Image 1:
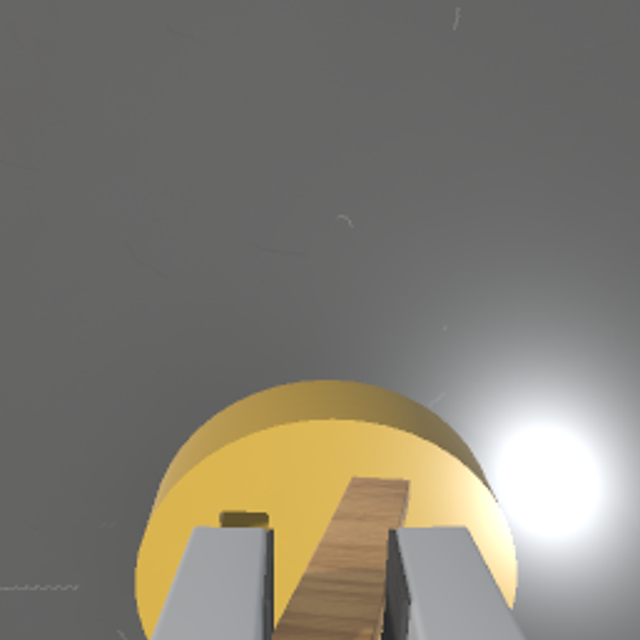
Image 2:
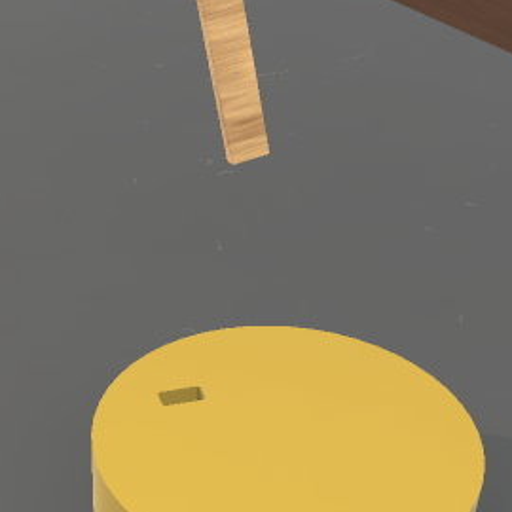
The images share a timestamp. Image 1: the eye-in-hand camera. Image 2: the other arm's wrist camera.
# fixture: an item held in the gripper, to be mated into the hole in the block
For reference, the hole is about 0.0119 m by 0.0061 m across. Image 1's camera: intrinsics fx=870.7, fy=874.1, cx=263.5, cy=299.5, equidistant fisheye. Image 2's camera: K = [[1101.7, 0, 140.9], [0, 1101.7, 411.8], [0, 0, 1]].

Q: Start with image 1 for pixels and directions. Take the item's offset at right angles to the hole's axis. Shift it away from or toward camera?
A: Away
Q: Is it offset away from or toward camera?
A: Toward
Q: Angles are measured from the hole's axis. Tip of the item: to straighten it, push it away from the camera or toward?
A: Toward
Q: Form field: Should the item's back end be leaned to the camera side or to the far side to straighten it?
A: The back end should be leaned 11° to the far side.
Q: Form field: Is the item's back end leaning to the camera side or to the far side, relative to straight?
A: The back end leans 11° to the camera side.
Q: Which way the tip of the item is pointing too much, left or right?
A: It points too much to the right.
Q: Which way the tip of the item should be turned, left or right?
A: It should be turned to the left.
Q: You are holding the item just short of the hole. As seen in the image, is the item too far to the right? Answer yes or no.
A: Yes
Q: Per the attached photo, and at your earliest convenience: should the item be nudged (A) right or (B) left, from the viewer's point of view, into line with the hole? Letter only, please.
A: B
